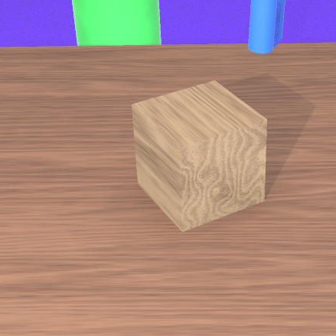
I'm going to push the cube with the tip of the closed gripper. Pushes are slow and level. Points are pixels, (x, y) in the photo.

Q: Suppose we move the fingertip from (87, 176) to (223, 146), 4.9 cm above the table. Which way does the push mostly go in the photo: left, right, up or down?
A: right

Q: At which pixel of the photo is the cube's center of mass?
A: (199, 153)

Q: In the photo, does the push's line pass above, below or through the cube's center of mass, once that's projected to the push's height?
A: Below it

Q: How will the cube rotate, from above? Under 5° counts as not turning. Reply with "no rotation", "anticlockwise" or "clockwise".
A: anticlockwise
